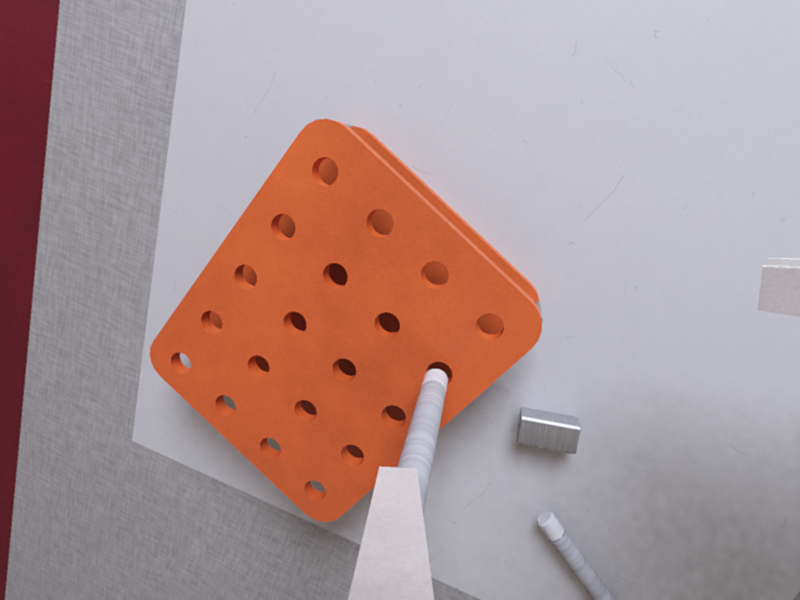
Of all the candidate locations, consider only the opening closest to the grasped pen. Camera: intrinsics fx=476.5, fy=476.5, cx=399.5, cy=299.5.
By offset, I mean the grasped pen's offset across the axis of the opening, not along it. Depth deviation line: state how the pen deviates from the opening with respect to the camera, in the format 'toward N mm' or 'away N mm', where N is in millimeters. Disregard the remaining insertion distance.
toward 1.5 mm
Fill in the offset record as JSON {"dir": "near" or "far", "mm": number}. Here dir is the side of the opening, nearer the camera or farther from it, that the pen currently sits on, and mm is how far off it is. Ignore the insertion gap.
{"dir": "near", "mm": 1.5}
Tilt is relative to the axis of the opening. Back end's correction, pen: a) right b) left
b
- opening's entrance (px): (439, 374)
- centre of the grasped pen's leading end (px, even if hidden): (436, 378)
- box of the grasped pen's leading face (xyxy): [426, 370, 445, 387]
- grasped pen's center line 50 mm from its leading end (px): (420, 445)
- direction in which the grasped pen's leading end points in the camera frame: [0.17, -0.26, 0.95]
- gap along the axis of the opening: 0.0084 m
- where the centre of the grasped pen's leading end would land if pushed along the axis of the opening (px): (439, 370)
